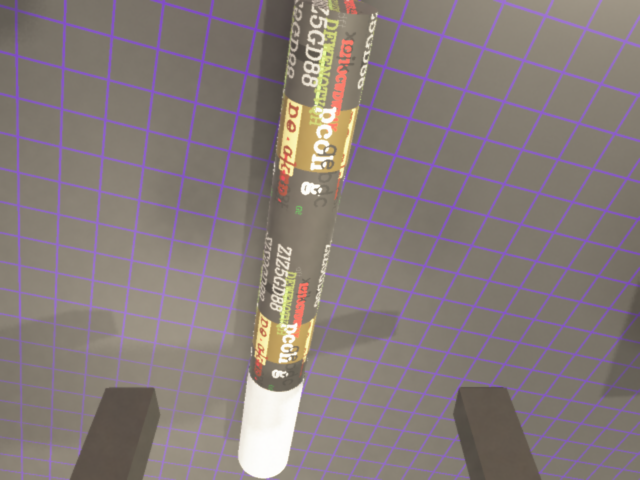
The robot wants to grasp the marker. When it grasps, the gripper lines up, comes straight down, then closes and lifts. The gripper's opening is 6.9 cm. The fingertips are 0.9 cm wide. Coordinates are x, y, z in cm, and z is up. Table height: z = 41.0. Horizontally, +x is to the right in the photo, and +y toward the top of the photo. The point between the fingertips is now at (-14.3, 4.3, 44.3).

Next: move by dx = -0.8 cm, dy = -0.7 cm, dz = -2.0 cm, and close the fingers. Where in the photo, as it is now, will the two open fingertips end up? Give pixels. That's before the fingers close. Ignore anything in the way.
(149, 356) and (405, 356)

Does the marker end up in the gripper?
No.
